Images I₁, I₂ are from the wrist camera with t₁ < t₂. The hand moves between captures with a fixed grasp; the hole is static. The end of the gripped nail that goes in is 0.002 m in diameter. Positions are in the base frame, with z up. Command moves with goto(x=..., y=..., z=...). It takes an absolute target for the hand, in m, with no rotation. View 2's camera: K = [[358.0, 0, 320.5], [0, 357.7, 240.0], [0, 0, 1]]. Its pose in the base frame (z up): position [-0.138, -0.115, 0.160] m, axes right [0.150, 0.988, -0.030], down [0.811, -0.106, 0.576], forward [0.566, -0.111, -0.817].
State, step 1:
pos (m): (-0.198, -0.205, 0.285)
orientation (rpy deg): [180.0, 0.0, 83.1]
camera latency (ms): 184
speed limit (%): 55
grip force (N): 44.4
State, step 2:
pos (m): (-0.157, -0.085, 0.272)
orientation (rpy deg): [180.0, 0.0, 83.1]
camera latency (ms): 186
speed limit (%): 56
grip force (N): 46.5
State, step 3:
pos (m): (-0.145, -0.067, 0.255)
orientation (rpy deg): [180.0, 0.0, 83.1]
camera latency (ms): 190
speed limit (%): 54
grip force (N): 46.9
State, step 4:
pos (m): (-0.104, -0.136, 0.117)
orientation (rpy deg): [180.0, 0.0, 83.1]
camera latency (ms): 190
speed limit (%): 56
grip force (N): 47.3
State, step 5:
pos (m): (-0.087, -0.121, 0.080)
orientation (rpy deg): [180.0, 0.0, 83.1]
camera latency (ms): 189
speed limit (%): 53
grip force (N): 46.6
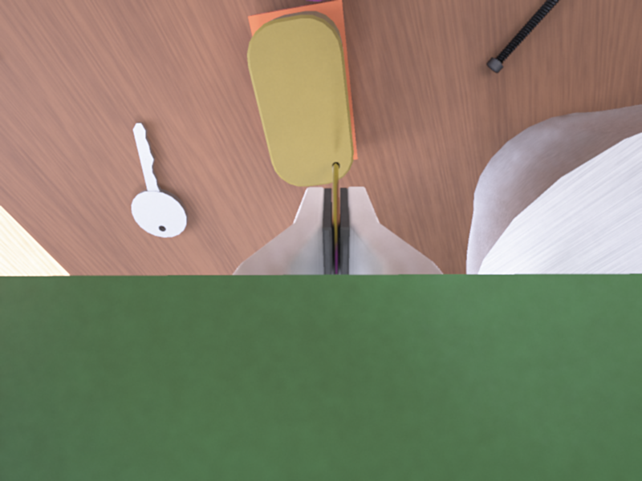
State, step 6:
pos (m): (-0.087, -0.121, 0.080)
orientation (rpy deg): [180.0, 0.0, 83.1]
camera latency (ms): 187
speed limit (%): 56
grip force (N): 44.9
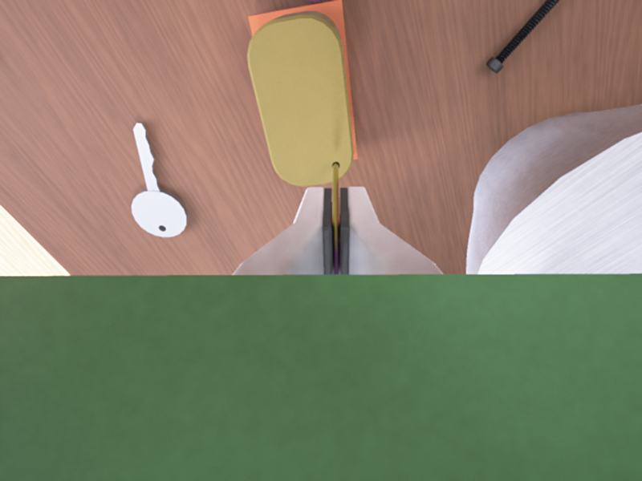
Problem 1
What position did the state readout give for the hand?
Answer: (-0.087, -0.121, 0.080)
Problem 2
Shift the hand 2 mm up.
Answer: goto(x=-0.087, y=-0.121, z=0.082)
